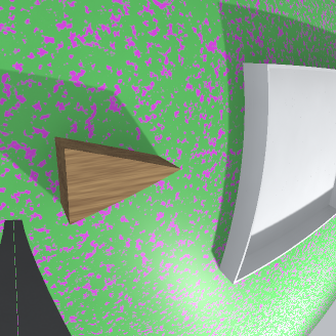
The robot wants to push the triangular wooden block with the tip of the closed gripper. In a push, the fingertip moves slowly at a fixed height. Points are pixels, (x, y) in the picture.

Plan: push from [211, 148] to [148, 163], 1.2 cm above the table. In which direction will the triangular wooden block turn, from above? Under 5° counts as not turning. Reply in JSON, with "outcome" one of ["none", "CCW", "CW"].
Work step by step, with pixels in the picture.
In the picture, it goes mostly left.
The center of mass is at [101, 173].
The push's line passes through the center of mass.
Pushing left, through the center of mass, slides it with almost no turn.
Answer: {"outcome": "none"}
